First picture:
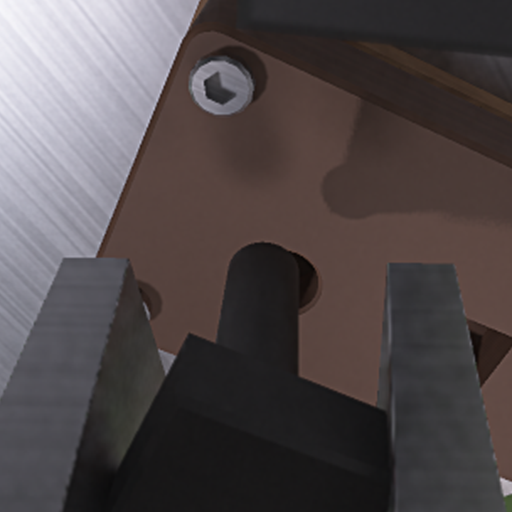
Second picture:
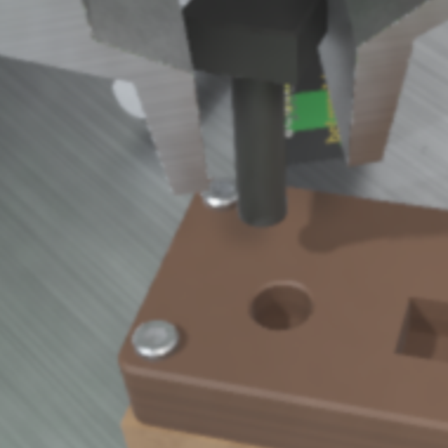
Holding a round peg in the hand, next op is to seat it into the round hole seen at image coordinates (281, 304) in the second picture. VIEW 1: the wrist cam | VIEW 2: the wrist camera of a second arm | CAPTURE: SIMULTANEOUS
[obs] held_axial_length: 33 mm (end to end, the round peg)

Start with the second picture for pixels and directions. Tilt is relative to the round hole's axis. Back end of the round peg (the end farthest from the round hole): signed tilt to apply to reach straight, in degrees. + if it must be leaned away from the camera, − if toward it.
-5.4°
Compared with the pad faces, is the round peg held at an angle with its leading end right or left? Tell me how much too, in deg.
left, 3.8 degrees
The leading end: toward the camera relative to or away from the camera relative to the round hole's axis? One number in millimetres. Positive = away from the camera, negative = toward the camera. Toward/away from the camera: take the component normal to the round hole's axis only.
8.9
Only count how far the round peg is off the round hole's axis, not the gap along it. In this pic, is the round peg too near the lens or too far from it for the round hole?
Too far
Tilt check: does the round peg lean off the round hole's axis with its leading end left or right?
left
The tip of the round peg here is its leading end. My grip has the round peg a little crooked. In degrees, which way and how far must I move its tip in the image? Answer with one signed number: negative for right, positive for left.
-3.3°
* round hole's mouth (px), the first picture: (279, 284)
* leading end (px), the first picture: (263, 273)
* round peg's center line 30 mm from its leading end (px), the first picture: (244, 496)
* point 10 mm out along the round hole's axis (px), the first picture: (272, 337)
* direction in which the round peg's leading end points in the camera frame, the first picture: [-0.04, -0.40, 0.91]
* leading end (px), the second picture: (262, 212)
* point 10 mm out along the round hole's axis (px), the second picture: (276, 257)
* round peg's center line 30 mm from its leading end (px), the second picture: (255, 18)
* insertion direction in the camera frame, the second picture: [0.06, 0.60, 0.80]
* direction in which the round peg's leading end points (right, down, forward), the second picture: [0.01, 0.67, 0.74]
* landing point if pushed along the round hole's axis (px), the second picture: (268, 264)
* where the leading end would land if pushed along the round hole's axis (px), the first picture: (273, 220)
